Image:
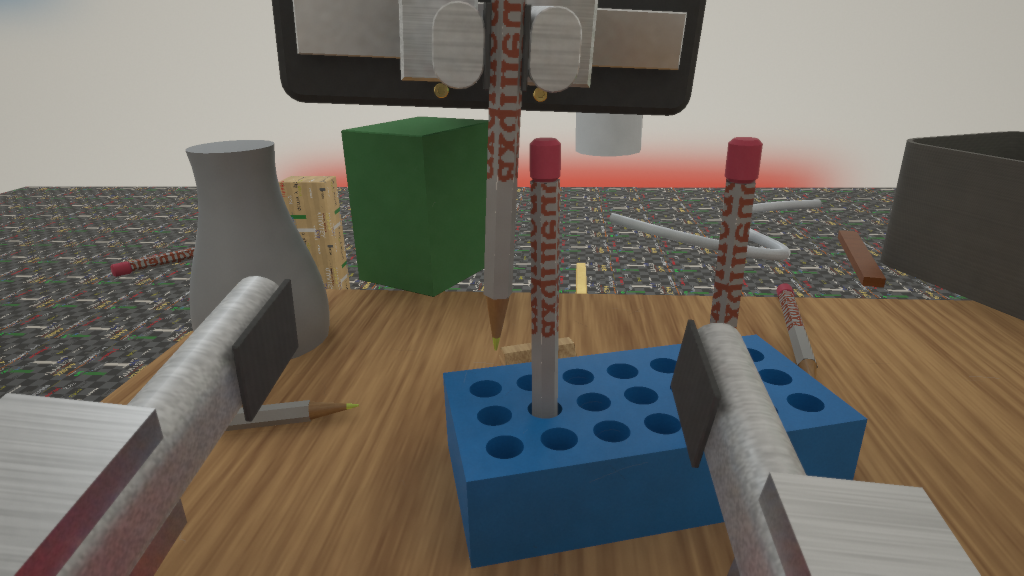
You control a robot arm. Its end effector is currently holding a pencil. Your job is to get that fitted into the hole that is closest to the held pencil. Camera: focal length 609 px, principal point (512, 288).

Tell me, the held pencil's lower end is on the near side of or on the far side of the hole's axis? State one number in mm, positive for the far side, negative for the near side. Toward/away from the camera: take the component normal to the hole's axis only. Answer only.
1
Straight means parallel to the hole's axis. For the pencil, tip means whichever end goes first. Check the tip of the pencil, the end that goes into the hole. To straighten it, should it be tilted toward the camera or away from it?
Toward the camera
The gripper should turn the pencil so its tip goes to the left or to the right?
So the tip goes to the right.
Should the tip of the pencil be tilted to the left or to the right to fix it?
The tip should be tilted to the right.
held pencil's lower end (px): (495, 349)
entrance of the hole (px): (494, 415)
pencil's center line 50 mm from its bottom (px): (503, 159)
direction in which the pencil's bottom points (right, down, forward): [-0.04, 0.91, 0.42]
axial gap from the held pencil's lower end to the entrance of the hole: 19 mm
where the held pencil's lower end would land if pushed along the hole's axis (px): (497, 412)
